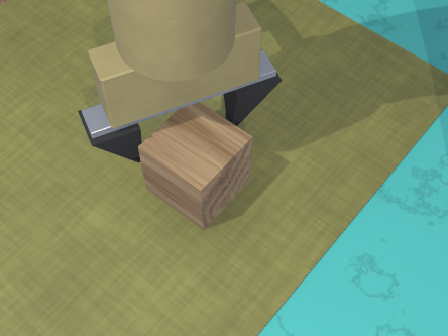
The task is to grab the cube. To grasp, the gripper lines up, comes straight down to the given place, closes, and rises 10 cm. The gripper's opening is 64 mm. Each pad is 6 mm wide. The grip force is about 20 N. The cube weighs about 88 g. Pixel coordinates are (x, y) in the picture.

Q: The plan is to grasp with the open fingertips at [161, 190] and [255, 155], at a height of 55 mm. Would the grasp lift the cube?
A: No
